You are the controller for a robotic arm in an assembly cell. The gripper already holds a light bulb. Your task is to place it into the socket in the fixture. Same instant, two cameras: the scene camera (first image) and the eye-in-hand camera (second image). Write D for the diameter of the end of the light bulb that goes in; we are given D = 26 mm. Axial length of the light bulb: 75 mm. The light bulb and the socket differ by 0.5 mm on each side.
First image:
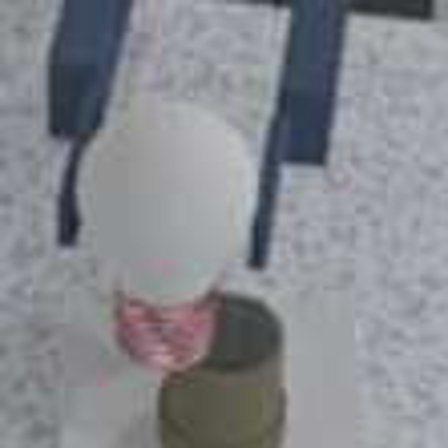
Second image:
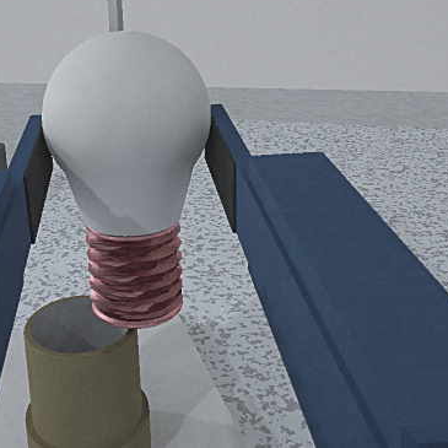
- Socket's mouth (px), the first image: [226, 334]
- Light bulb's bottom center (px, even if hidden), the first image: [163, 334]
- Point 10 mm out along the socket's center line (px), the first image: [227, 308]
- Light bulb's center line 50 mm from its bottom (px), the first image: [167, 201]
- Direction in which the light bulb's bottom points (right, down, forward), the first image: [-0.02, 0.65, 0.76]
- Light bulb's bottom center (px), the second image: [137, 305]
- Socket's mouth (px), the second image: [80, 323]
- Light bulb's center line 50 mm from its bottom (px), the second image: [126, 129]
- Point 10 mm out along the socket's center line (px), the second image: [77, 289]
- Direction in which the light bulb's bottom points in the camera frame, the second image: [0.06, 0.98, 0.19]
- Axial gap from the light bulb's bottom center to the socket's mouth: 1.8 mm
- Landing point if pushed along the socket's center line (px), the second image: [137, 311]
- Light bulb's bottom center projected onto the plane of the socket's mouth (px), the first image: [163, 339]
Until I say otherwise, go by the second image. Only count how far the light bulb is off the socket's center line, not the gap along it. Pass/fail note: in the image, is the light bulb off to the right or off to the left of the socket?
Off to the right
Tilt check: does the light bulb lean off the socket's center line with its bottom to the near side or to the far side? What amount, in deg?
Near side, 1.3°
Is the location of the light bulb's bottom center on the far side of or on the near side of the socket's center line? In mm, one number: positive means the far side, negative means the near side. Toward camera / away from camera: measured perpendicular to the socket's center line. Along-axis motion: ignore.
+3.4
